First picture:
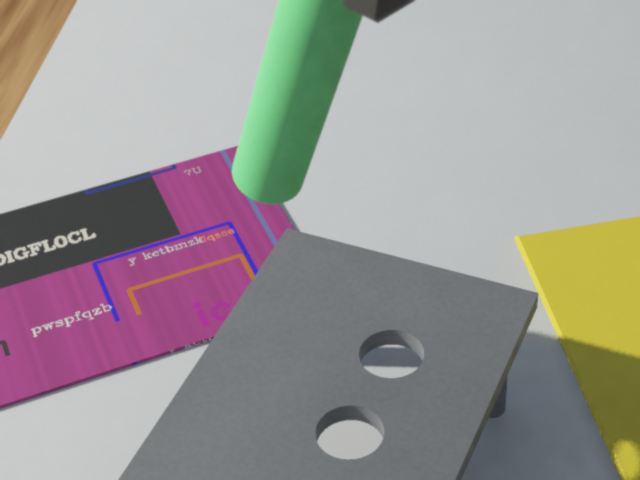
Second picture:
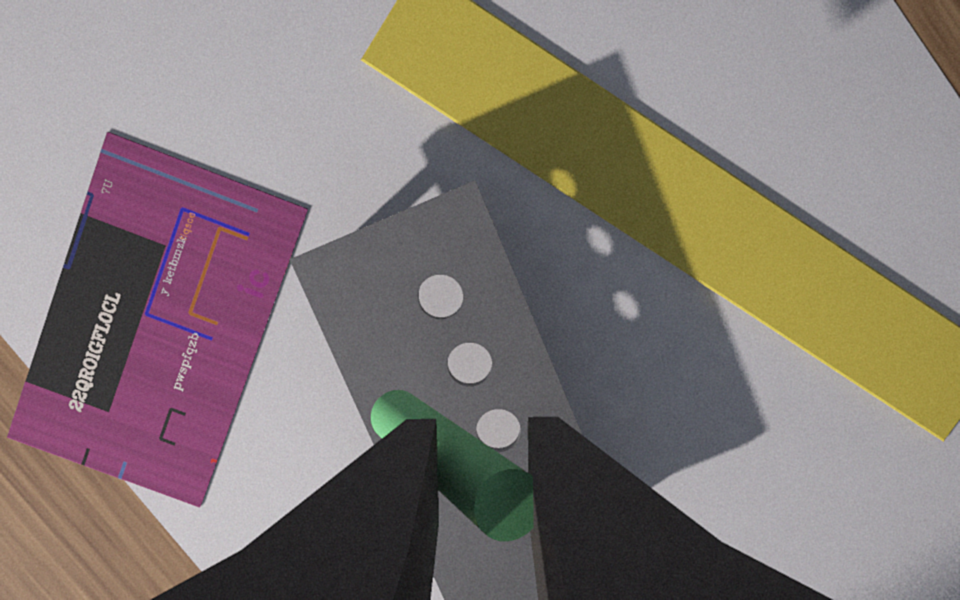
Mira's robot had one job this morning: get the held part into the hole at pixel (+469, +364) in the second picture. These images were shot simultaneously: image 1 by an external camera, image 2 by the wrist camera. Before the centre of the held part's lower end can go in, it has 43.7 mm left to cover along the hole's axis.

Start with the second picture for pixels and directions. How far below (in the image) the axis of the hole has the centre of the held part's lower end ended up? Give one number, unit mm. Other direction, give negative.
0.3

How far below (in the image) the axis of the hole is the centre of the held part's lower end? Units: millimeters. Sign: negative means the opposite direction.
0.3

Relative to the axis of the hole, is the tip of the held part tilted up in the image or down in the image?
down

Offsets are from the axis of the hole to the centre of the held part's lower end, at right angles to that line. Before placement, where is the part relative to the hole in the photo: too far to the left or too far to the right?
It's too far to the left.

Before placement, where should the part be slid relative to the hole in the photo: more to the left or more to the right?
It should be slid more to the right.
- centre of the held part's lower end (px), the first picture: (268, 174)
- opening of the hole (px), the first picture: (349, 431)
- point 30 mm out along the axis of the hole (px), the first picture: (341, 292)
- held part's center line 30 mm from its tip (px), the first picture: (315, 24)
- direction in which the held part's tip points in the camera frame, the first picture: [-0.22, 0.55, 0.80]
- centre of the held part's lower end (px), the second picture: (396, 415)
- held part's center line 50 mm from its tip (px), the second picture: (489, 489)
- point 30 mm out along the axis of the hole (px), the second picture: (467, 396)
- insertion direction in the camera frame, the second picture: [0.00, -0.14, 0.99]
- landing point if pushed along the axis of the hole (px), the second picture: (413, 366)
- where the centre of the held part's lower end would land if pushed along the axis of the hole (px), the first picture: (289, 387)

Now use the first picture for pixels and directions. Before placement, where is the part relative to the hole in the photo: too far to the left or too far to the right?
It's too far to the left.

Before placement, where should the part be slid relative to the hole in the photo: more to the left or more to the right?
It should be slid more to the right.
